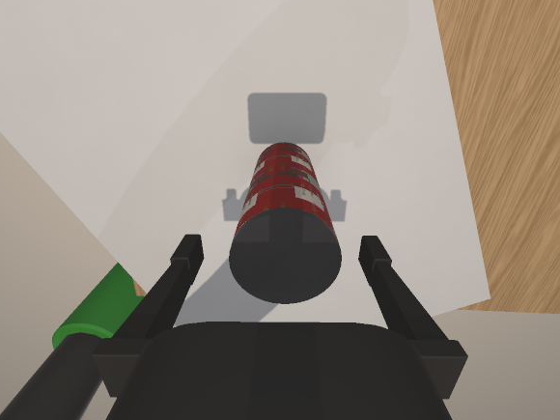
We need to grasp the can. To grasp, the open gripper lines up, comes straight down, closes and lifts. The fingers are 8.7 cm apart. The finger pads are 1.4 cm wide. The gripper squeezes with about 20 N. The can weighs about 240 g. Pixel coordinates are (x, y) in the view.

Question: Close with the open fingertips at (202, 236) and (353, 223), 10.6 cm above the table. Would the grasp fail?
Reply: No.
